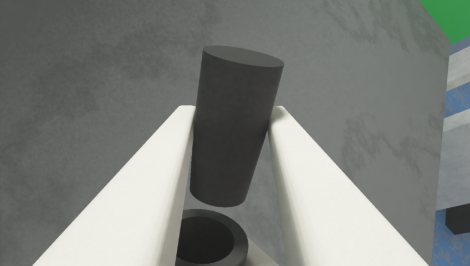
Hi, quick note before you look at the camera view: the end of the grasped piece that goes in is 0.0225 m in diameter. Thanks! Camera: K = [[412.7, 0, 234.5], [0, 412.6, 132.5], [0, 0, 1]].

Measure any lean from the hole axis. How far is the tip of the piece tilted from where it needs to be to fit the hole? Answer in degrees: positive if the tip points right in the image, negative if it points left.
-3.1°
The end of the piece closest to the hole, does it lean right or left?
It leans left.
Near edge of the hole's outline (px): (196, 263)
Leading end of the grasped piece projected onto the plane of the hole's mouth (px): (213, 229)
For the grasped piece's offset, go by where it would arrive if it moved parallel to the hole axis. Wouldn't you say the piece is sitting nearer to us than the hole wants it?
No
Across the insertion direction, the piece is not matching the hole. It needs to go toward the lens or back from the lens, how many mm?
Toward the lens, 5.2 mm.
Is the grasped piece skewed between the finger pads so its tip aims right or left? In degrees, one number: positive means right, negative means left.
-10.1
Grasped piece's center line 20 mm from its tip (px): (228, 135)
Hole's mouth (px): (200, 238)
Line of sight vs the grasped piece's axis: 60.7°
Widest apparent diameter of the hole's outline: 69 px
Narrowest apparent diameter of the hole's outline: 47 px
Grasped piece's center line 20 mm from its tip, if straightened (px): (224, 138)
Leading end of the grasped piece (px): (217, 191)
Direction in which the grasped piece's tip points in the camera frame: [-0.18, 0.92, 0.36]
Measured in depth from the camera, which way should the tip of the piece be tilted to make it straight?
Away from the camera
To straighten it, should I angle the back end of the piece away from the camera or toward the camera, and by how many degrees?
Toward the camera, 5.7 degrees
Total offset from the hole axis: 6.5 mm
